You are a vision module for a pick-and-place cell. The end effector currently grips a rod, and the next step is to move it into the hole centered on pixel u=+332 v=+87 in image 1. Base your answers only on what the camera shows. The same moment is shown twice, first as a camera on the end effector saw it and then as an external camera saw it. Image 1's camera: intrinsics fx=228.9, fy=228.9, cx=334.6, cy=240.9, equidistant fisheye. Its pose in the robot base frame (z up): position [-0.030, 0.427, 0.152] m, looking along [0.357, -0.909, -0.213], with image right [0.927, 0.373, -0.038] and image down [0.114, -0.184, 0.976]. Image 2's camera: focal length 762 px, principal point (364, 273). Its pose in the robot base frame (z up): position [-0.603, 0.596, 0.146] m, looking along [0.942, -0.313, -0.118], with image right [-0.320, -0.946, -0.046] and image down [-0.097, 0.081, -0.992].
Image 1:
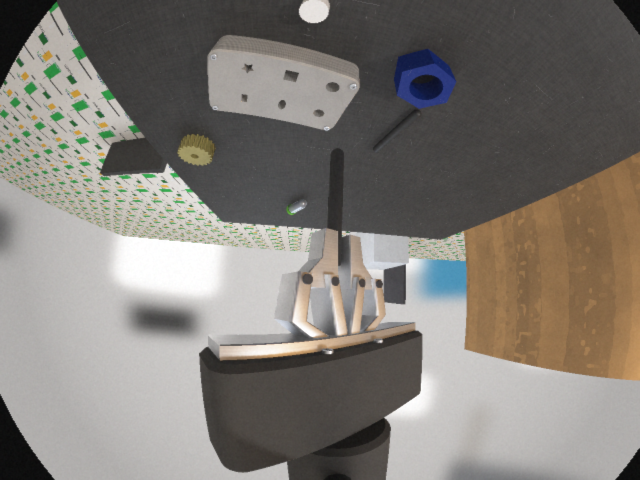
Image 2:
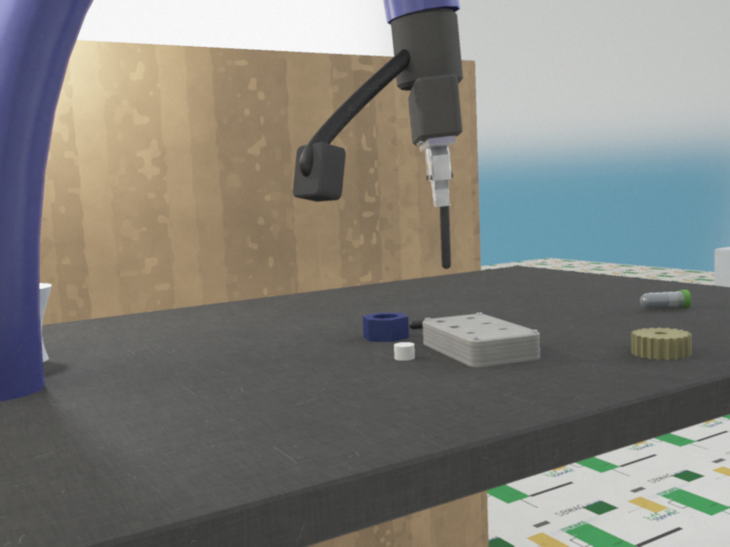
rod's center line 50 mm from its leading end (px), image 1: (334, 224)
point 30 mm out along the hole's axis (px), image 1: (330, 117)
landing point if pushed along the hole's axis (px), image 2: (448, 318)
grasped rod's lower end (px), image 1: (337, 149)
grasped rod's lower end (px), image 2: (446, 269)
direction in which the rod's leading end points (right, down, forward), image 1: [0.04, -0.98, 0.21]
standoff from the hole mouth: 44.7 mm

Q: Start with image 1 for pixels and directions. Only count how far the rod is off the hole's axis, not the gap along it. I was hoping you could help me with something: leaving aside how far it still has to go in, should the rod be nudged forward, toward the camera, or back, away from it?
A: forward

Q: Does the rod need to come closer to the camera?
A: Yes.
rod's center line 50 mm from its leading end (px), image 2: (444, 212)
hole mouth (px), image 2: (440, 321)
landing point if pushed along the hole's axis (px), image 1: (339, 102)
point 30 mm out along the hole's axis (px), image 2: (439, 287)
